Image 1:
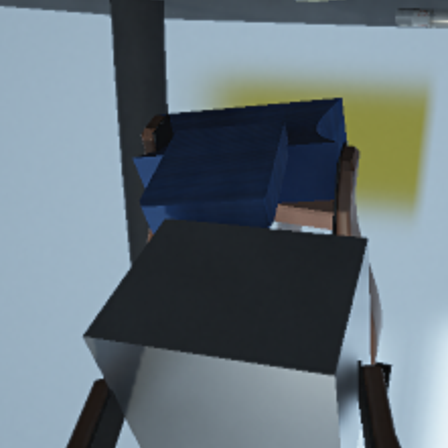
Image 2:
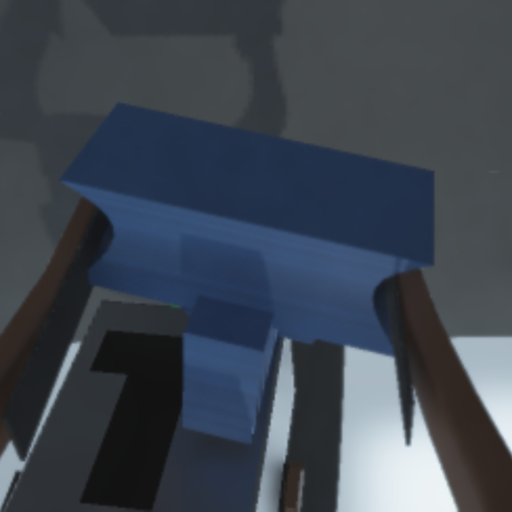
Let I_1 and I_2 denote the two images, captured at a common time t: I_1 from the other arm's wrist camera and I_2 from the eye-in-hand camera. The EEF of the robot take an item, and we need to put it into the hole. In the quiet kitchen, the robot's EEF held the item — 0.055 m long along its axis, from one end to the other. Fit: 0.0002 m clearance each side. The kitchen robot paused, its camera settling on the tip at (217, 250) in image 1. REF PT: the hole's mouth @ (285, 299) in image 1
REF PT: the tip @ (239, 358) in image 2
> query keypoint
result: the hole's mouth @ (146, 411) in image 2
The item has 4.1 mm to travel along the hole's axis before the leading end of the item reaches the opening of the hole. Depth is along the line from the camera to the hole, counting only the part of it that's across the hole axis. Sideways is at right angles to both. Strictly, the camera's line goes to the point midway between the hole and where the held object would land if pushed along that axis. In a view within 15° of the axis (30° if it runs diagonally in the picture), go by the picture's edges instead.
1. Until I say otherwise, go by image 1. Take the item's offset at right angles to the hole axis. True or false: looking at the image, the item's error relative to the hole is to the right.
False
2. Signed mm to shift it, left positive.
-19.8 mm
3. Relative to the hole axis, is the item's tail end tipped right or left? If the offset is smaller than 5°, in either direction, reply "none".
left
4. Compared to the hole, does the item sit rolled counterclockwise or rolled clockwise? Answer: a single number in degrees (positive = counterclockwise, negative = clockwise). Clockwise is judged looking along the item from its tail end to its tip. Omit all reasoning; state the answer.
-4
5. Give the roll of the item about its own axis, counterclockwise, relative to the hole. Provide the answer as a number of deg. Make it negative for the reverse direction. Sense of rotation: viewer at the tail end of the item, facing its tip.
-4
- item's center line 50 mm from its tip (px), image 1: (251, 140)
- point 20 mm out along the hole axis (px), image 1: (305, 245)
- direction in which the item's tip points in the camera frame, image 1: [-0.09, 0.64, -0.76]
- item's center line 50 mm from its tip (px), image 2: (256, 194)
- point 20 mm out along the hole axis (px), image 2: (127, 357)
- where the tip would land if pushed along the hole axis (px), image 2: (241, 368)
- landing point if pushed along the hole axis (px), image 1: (210, 262)
